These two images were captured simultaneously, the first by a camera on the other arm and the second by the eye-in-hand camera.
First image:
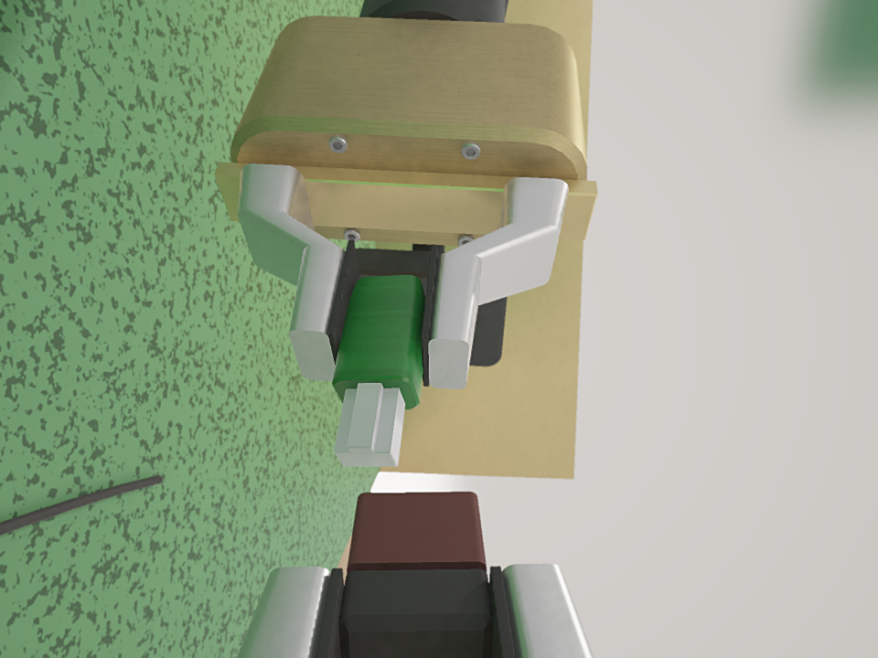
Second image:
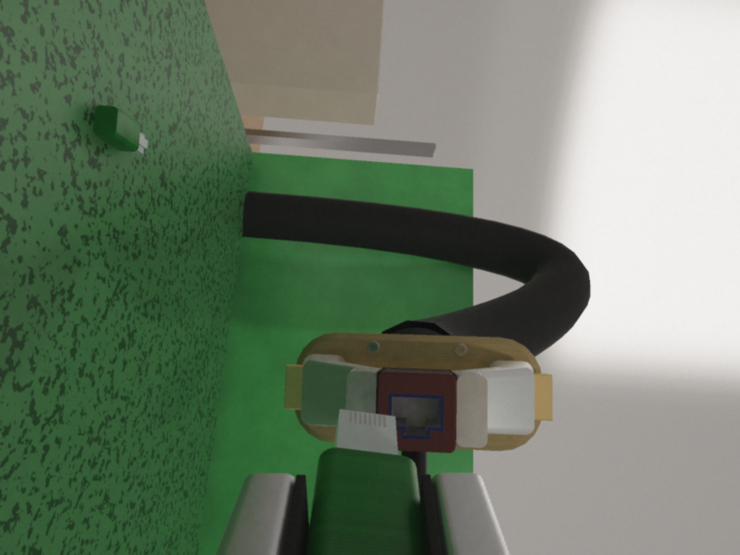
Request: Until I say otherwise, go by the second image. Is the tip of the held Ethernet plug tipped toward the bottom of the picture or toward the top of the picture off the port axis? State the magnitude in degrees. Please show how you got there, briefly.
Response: Tip at (365, 424)
20 mm back along its center line: (364, 499)
If it were straight, that would be at (354, 442)
The difference has a component of 60.7 px toward the bottom of the picture
At about 6.01 px/mm, that's 60.7 / 6.01 = 10.1 mm
Its tail end leans asin(10.1 / 20) = 30° that way, so its tip points toward the top of the picture
Final answer: up, 30 degrees
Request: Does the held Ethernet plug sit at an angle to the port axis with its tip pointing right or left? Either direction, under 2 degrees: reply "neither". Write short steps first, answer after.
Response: Tip at (365, 424)
20 mm back along its center line: (364, 499)
If it were straight, that would be at (354, 442)
The difference has a component of 8.7 px right
At about 5.77 px/mm, that's 8.7 / 5.77 = 1.5 mm
Its tail end leans asin(1.5 / 20) = 4° that way, so its tip points left
Final answer: left
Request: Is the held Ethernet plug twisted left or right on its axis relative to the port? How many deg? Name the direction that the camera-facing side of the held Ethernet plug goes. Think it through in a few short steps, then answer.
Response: Across its tip, its midline runs from (337, 421) to (392, 428)
Matched to the port, that would run from (337, 424) to (392, 424)
So it's rolled about 9° right
Final answer: right, 9 degrees
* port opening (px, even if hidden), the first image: (418, 536)
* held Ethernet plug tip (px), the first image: (365, 460)
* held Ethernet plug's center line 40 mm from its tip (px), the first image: (390, 305)
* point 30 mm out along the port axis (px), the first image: (419, 438)
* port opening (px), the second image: (416, 412)
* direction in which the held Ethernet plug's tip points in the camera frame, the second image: [0.00, -0.39, 0.92]
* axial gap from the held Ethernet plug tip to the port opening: 22.1 mm
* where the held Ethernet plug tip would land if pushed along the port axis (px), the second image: (373, 411)
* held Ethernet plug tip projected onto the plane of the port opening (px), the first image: (355, 536)
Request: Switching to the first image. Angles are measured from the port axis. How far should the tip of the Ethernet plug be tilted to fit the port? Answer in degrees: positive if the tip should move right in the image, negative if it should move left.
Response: +3°
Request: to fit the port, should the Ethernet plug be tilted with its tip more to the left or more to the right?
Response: right
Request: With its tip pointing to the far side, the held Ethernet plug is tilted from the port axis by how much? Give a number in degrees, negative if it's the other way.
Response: 31
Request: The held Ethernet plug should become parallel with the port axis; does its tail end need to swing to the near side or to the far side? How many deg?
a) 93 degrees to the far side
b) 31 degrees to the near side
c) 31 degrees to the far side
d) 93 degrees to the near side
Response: c
